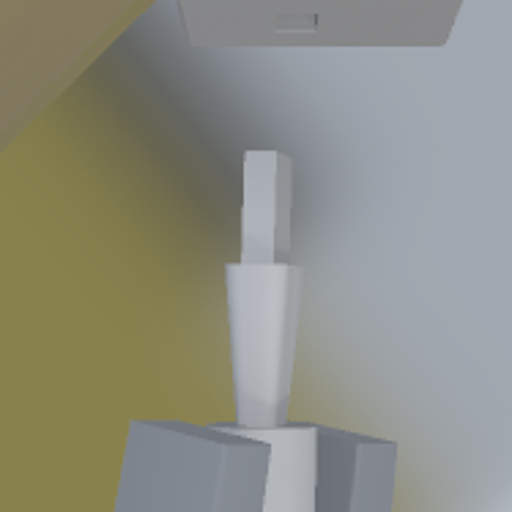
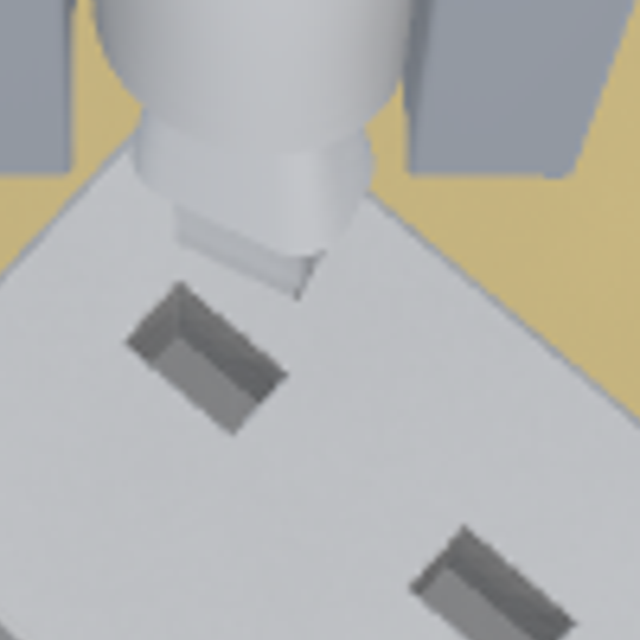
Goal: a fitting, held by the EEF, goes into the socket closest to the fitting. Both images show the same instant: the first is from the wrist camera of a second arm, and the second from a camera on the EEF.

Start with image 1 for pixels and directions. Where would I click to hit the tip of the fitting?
(268, 154)
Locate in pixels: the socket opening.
(296, 22)
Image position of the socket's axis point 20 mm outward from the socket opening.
(296, 182)
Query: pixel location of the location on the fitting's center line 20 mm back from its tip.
(264, 322)
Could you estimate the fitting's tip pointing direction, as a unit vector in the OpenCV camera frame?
[0.02, -0.98, 0.18]
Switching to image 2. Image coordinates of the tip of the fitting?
(253, 243)
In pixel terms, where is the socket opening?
(205, 356)
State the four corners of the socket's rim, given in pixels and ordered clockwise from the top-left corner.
(179, 279), (287, 372), (232, 433), (123, 340)
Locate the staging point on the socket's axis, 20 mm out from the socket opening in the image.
(210, 268)
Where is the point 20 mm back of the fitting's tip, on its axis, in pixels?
(252, 112)
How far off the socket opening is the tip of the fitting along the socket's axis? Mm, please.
17 mm
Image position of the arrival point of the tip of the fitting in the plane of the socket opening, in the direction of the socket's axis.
(246, 317)
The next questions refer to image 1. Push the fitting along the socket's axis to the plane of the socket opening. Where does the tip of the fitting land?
(268, 22)
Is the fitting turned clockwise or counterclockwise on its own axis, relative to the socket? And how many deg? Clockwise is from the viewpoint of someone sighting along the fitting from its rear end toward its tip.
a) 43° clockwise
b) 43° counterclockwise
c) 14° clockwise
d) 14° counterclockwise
d
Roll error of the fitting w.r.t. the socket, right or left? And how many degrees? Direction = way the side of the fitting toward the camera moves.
14° left
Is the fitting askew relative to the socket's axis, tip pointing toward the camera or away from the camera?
toward
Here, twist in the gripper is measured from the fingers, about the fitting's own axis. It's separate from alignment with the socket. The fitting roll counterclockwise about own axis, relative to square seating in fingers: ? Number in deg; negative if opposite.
-27
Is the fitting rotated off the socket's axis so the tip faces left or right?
right
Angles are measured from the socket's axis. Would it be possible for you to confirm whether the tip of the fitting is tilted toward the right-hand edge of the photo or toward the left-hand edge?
It is tilted toward the right-hand edge.
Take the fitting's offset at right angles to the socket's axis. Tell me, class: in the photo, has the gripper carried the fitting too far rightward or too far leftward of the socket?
It has carried it too far leftward.
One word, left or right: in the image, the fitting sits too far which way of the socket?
left
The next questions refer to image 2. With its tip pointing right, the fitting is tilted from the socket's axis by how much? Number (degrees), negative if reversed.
2
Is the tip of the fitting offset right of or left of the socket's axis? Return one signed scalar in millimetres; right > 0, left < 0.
2
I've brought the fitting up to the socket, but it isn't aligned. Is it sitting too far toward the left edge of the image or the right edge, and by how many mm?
The right edge, 2 mm
